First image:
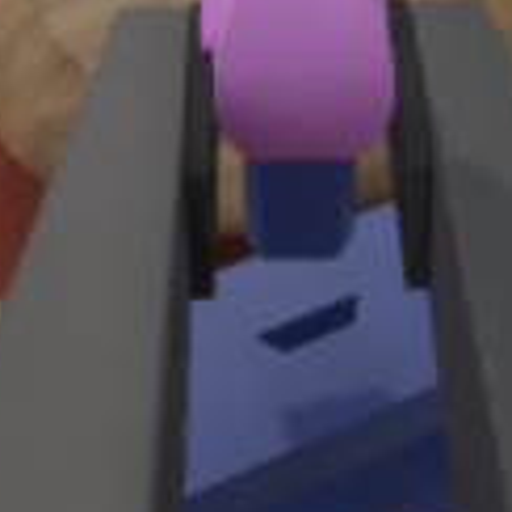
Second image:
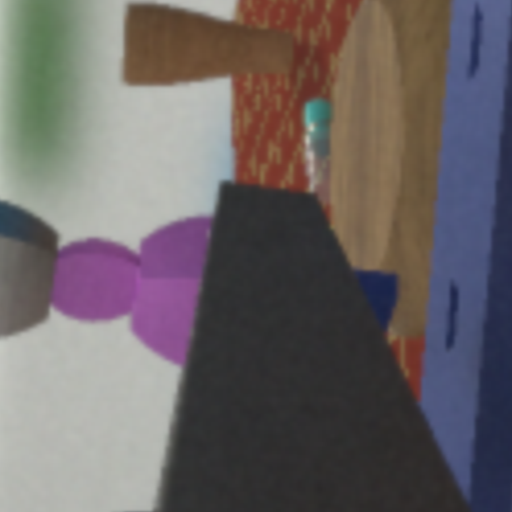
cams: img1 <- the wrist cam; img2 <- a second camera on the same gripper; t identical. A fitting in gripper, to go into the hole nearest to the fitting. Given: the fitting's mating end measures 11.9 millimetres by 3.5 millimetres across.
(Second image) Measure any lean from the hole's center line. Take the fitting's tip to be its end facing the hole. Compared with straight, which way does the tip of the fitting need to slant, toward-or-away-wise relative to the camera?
Toward the camera

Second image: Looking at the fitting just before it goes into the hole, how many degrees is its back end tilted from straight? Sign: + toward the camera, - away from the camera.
+3°

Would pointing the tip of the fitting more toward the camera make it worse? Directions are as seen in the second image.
No

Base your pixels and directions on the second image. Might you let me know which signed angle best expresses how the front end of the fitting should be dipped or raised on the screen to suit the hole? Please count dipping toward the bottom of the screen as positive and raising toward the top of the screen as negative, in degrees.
-5°

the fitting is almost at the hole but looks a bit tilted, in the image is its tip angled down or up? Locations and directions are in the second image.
its tip is angled down.

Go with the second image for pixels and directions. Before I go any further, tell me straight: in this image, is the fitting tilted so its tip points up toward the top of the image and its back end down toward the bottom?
No

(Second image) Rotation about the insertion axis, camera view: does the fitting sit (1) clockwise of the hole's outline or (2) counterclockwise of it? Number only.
1

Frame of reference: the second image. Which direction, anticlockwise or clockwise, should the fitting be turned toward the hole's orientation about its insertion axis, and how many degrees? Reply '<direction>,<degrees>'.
anticlockwise,21

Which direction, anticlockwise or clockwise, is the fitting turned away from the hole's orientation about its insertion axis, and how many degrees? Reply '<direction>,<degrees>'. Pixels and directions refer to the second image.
clockwise,21

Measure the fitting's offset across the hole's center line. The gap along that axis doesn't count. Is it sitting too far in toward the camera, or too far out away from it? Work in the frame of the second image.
Too far out away from it

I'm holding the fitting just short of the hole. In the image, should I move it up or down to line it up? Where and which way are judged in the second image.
down

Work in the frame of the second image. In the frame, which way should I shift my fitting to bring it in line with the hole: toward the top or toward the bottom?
bottom
